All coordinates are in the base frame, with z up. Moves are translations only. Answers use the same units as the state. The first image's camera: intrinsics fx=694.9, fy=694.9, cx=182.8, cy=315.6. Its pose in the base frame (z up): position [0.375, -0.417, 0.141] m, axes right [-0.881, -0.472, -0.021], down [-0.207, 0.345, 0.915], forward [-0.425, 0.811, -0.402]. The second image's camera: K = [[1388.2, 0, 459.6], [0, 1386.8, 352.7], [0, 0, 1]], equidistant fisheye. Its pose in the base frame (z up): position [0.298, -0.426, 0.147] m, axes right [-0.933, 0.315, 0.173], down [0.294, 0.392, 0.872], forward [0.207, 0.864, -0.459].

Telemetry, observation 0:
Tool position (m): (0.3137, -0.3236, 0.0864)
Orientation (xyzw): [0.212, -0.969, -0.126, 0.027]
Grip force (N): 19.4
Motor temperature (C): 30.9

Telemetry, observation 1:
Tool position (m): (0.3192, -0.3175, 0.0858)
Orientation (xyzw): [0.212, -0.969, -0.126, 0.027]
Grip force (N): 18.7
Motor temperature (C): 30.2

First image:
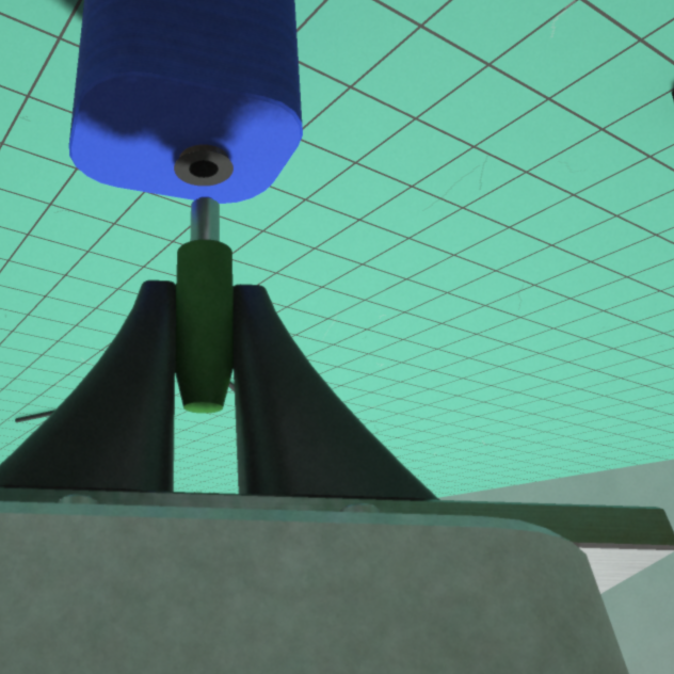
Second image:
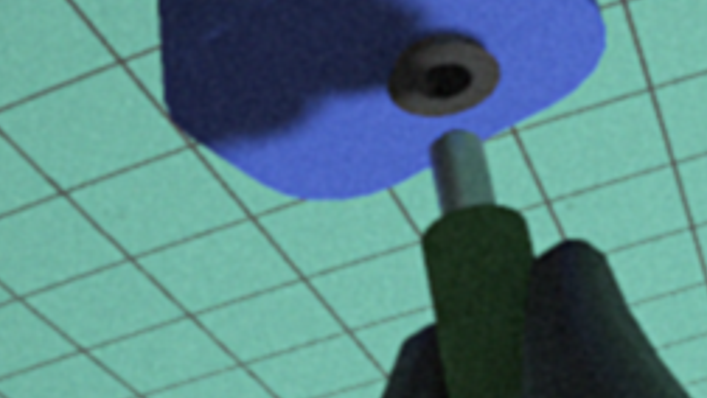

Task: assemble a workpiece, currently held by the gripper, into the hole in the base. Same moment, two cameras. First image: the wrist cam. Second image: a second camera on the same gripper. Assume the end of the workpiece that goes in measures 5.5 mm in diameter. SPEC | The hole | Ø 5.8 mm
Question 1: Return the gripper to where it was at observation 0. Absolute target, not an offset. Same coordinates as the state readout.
(0.3137, -0.3236, 0.0864)

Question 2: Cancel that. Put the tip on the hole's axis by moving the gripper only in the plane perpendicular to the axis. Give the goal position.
(0.3191, -0.3165, 0.0858)
